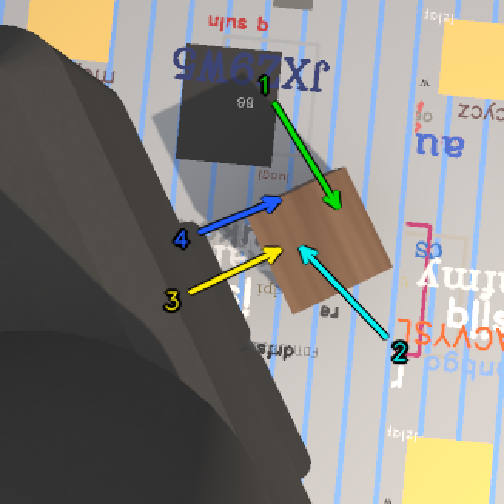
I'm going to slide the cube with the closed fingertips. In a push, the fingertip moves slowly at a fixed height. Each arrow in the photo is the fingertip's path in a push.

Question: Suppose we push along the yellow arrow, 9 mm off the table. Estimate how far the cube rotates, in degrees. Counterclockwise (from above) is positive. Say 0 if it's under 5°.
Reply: 0
